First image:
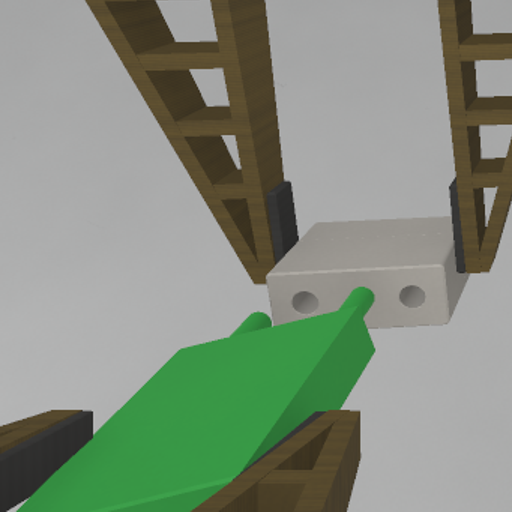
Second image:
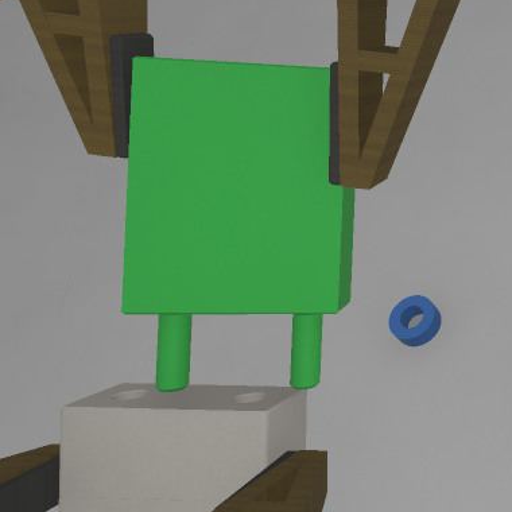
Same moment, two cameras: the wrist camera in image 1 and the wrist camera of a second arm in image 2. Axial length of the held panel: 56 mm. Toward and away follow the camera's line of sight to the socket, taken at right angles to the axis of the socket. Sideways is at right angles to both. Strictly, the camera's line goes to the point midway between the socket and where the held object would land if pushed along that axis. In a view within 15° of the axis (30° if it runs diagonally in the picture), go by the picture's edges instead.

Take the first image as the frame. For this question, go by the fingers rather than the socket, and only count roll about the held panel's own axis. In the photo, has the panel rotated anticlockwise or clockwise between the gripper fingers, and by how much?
It has rotated 12° anticlockwise between the fingers.

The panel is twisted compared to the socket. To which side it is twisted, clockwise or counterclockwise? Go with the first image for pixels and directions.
Counterclockwise

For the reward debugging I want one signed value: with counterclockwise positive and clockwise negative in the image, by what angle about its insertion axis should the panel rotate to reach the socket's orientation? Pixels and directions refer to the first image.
-12°

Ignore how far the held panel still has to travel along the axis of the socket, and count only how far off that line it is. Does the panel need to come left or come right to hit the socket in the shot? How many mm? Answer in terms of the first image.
Right, 7 mm

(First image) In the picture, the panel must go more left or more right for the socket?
More right

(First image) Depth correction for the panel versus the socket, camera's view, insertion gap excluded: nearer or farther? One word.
nearer
